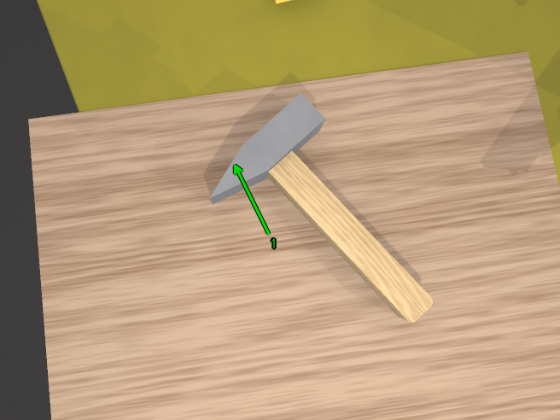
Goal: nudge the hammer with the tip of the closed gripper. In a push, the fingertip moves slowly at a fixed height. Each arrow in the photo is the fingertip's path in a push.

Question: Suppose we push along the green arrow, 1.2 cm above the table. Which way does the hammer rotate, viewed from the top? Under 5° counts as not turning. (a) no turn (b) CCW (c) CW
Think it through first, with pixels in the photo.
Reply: The push goes from [268, 233] to [235, 165].
In the photo, it goes mostly up.
The center of mass is at [278, 155].
The push's line passes left of the center of mass.
Pushing up, left of the center of mass, turns it clockwise.
Answer: c
